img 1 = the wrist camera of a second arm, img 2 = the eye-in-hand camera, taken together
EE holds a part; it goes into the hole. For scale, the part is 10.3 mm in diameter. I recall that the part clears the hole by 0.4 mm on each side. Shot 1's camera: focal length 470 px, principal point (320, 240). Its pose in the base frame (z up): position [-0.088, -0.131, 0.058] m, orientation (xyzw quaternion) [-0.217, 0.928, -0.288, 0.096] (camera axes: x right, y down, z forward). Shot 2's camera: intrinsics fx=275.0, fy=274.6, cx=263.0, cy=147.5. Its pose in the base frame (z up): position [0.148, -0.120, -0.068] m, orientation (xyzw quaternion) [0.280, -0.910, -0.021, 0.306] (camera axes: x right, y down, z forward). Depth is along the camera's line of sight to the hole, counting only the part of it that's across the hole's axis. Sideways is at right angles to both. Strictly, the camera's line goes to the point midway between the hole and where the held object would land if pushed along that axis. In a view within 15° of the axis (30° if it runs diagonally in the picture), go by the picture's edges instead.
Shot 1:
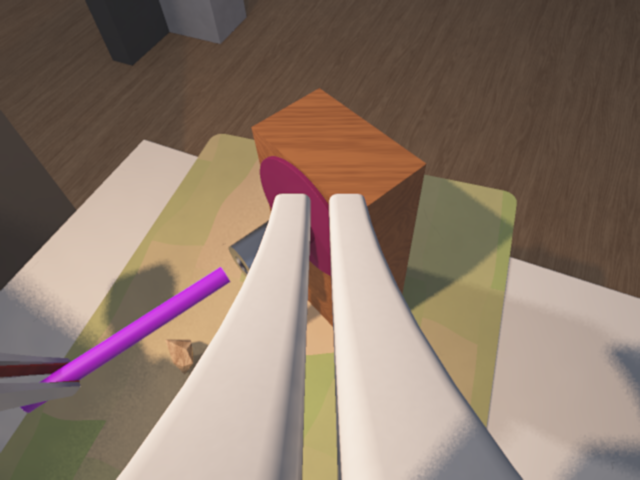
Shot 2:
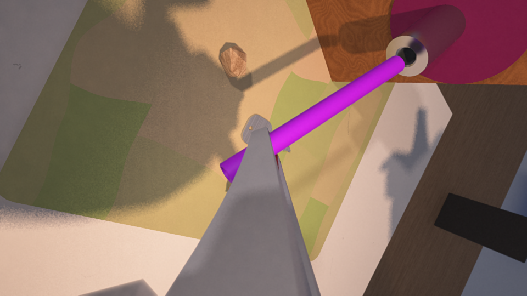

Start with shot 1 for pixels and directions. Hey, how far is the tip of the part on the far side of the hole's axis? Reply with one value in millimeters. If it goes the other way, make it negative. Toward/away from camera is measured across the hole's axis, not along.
0.0

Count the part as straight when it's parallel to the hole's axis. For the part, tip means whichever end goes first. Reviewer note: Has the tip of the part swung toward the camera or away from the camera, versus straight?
The tip has swung 5° toward the camera.

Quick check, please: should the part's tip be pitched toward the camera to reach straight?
No

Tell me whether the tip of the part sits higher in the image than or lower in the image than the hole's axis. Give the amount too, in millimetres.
higher, 0.9 mm

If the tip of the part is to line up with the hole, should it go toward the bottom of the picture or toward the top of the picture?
down

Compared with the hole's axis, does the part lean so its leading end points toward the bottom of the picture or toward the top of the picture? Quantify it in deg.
down, 2 degrees

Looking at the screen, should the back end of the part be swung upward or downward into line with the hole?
downward
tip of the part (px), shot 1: (225, 274)
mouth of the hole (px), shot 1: (241, 265)
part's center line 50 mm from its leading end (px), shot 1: (145, 326)
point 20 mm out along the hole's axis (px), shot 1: (211, 285)
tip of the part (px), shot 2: (396, 64)
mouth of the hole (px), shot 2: (405, 57)
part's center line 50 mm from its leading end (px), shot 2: (334, 103)
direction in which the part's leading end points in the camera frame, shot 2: [0.80, -0.51, 0.33]
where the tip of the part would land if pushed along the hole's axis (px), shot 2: (406, 55)
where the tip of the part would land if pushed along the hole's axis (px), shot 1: (240, 263)
